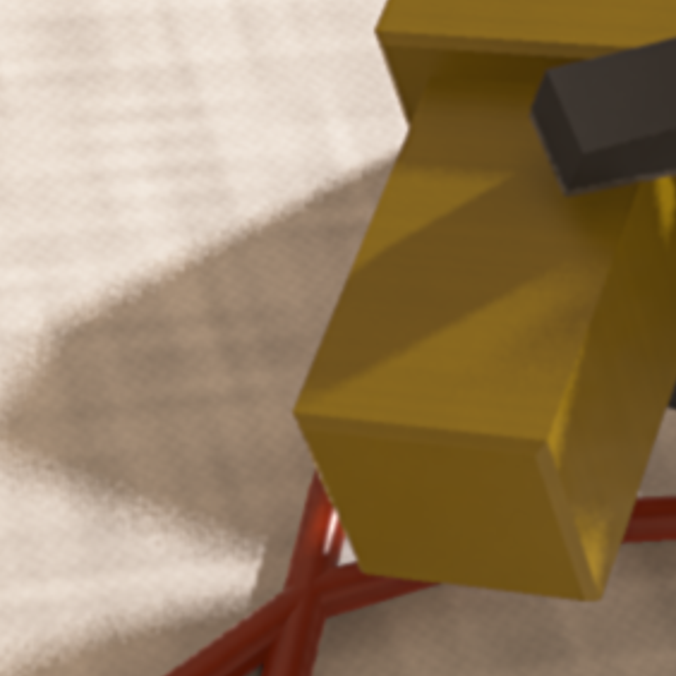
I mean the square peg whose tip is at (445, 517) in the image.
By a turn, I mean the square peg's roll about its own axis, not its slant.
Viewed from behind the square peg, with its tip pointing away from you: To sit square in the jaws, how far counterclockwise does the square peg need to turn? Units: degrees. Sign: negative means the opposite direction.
27
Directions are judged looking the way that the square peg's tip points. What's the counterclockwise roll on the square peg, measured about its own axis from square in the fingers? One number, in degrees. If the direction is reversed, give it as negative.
-27
